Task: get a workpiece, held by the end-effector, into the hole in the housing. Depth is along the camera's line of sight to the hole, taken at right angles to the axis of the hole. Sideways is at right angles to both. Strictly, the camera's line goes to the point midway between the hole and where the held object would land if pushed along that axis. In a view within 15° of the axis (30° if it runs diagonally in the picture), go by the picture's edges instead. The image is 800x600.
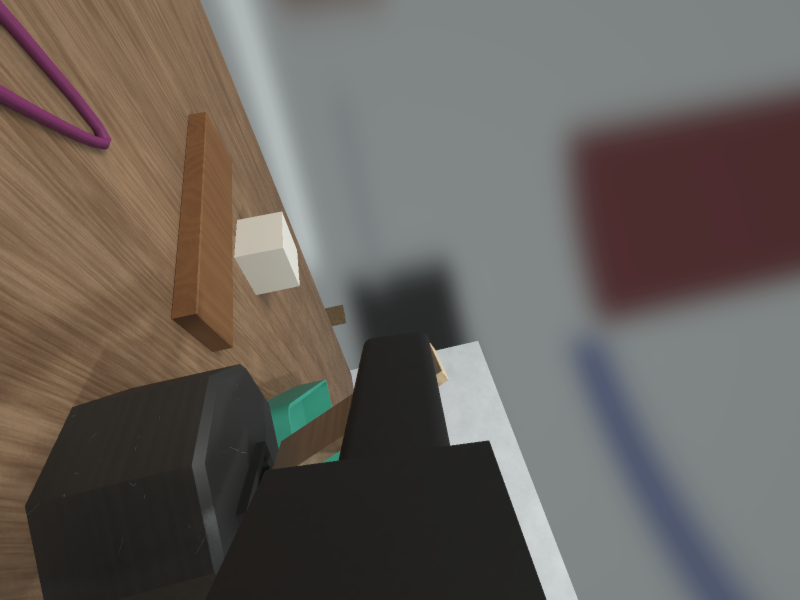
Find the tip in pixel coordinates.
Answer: (278, 465)
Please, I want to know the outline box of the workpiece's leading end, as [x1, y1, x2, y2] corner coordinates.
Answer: [266, 441, 287, 493]
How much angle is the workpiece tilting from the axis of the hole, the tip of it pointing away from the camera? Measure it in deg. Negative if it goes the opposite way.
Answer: 17
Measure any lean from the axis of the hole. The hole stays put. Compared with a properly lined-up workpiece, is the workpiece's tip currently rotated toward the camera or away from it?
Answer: The tip is rotated 17° away from the camera.
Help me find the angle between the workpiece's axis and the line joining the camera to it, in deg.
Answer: 58°
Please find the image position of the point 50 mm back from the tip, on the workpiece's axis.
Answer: (405, 381)
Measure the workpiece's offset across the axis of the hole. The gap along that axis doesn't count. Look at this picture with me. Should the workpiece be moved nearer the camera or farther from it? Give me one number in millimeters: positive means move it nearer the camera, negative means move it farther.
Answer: +5 mm
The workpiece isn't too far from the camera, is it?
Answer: Yes, it is.
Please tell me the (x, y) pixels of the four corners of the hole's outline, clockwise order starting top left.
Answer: (265, 453), (270, 465), (257, 524), (252, 511)
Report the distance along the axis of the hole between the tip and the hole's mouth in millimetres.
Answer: 4 mm
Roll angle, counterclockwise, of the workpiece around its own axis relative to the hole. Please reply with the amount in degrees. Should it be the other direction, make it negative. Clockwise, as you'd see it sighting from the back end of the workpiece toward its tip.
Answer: -5
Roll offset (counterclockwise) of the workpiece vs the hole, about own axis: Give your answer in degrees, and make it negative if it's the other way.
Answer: -5
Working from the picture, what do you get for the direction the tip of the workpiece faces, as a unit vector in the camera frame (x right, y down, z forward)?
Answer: [-0.82, 0.56, 0.08]
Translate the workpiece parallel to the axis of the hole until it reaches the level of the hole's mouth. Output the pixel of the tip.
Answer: (265, 468)
